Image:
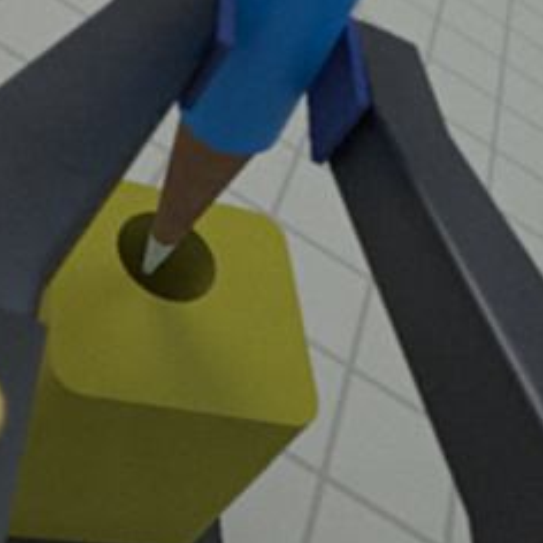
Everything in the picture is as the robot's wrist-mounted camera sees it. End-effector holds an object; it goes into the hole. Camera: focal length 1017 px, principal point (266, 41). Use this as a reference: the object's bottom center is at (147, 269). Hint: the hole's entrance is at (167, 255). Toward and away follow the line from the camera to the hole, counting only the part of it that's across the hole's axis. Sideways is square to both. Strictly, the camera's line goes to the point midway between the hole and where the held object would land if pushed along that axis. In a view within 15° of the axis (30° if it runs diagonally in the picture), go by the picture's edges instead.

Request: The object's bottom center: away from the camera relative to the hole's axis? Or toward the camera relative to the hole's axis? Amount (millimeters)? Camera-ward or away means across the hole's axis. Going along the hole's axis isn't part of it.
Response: 5 mm toward
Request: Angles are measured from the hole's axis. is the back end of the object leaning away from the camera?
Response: no
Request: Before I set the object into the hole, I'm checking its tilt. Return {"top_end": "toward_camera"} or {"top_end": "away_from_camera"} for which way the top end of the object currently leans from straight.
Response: {"top_end": "toward_camera"}
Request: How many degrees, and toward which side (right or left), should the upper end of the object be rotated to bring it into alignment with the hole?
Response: 5° to the right
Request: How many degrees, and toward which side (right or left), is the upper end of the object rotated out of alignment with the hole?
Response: 5° to the left
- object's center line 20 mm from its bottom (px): (193, 180)
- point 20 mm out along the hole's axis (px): (229, 168)
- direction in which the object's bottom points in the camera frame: [-0.37, 0.72, 0.59]
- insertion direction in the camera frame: [-0.48, 0.71, 0.52]
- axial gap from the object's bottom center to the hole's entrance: 0 mm
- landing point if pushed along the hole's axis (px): (146, 270)
